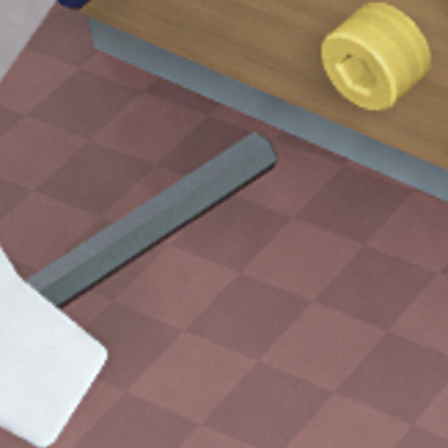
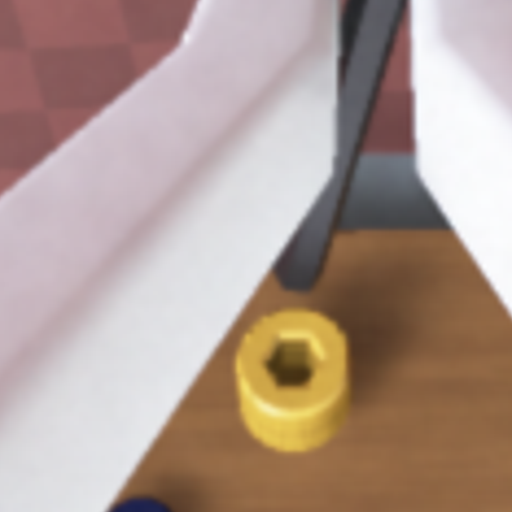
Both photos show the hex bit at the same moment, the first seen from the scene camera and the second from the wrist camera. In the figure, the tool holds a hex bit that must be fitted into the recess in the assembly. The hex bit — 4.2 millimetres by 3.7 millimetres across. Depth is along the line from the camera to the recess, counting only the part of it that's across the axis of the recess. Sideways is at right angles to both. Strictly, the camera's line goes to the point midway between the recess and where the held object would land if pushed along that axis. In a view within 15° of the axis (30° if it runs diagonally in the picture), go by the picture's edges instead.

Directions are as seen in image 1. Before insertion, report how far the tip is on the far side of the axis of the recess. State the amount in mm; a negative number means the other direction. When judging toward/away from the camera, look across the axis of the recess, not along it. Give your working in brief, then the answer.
Image 1: tip at (266, 148), recess at (356, 74)
Image 2: tip at (296, 272), recess at (294, 359)
Let g be the gap along the axis, d the offset away from image 1's camera, and s the offset downward in image 1
s ≈ -0.4 mm
In image 1 it looks 11.4 mm out along the axis: 0.83 g + 0.56 d = 11.4
In image 2 it looks 0.6 mm across the axis (right is positive): 0.7 d - 0.71 s = 0.6
Solving: g = 13.4 mm, d = 0.5 mm
=> 0.5
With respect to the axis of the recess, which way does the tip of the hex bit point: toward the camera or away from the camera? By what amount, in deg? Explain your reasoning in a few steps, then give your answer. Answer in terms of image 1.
If it were straight, the hex bit would be seen about 59° from end-on
It's seen about 67° from end-on
Its back end leans 67 - 59 = 8° away from the camera, so its tip points toward the camera
=> toward, 8°
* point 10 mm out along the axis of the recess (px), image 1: (293, 130)
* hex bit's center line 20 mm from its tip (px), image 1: (98, 258)
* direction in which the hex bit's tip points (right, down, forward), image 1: [0.68, -0.46, 0.57]
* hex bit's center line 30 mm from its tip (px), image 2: (365, 39)
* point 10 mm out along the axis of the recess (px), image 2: (290, 296)
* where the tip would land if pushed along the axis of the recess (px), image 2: (300, 358)
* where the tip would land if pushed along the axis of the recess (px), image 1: (352, 72)
